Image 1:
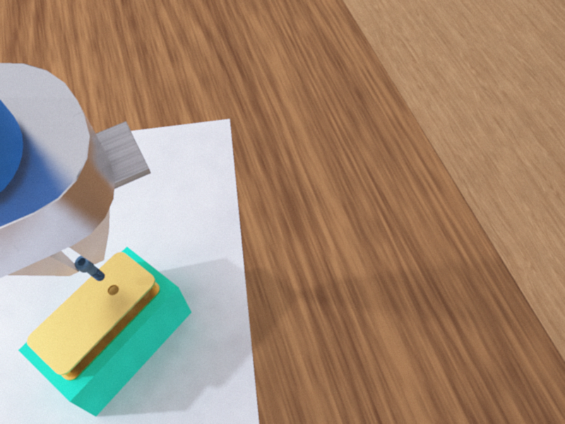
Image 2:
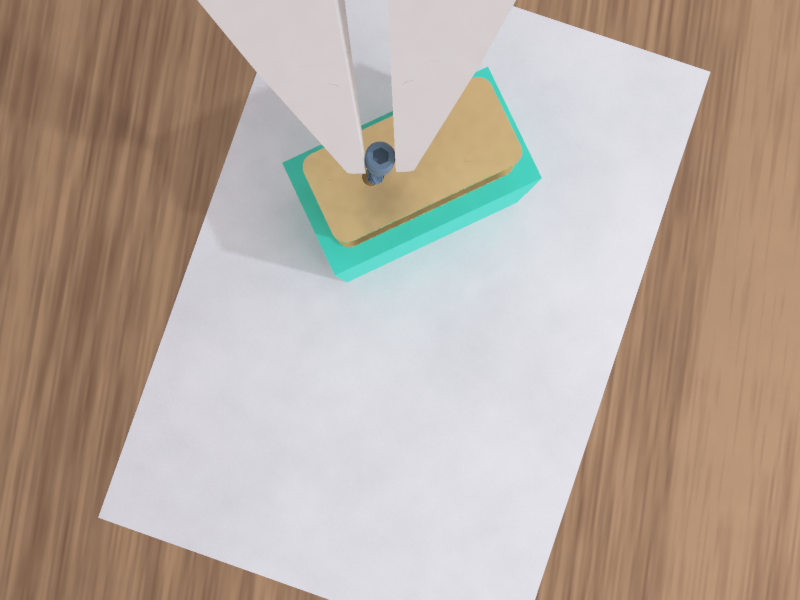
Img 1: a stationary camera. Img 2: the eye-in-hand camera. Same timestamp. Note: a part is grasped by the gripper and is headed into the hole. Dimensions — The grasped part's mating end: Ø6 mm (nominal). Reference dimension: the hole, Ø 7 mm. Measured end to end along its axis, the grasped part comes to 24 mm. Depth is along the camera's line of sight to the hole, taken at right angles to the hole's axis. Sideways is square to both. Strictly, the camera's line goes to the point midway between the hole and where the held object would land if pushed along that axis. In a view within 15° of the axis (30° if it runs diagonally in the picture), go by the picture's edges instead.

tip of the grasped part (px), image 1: (100, 277)
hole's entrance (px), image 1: (113, 290)
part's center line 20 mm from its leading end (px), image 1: (84, 264)
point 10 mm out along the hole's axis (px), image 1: (108, 283)
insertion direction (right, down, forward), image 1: [0.04, 0.53, 0.85]
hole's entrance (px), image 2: (371, 176)
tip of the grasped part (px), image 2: (375, 176)
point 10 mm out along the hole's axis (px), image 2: (369, 169)
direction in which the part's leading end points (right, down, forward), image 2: [-0.12, 0.03, 0.99]
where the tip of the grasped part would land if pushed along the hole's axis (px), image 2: (377, 186)
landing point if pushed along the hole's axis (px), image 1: (108, 286)
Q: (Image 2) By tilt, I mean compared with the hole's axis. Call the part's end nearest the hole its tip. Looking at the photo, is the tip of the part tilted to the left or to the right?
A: To the left.
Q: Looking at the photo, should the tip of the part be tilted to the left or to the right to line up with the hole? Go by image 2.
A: To the right.
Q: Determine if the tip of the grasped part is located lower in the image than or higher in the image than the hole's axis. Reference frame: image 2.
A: lower
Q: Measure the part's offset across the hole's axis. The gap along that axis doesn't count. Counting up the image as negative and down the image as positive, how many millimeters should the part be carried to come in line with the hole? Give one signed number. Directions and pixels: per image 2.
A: -4 mm
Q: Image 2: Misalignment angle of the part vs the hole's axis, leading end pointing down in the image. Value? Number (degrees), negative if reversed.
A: 0
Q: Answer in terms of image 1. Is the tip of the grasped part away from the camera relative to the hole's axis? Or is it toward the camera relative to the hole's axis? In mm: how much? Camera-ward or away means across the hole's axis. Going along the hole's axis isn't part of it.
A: away, 4 mm
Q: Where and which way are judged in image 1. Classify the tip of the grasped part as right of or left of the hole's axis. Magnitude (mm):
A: left, 1 mm
